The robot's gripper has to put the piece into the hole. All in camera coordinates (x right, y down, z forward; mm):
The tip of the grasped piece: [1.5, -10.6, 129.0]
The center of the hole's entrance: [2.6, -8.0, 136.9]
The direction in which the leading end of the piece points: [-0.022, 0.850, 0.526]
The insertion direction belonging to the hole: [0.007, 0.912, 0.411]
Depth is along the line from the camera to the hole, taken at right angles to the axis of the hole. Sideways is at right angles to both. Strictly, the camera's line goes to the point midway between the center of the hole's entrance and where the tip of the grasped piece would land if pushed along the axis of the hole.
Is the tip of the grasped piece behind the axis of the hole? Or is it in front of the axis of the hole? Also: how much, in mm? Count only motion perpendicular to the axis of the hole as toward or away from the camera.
In front, 6.1 mm
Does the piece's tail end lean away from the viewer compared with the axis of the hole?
No
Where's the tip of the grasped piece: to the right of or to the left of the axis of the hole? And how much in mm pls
Left, 0.9 mm
